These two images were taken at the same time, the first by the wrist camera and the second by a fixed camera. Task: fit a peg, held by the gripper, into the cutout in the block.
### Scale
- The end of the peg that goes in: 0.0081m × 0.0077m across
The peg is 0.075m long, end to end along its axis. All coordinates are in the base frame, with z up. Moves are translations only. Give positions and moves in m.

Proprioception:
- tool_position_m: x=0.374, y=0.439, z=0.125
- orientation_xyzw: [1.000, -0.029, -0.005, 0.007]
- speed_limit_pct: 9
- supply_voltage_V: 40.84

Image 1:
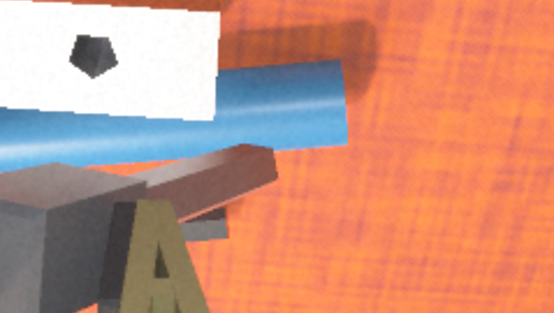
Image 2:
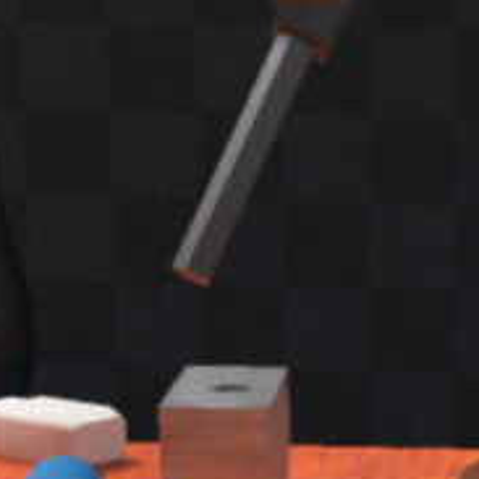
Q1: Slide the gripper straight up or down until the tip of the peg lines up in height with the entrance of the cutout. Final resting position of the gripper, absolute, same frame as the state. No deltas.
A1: x=0.374, y=0.439, z=0.098
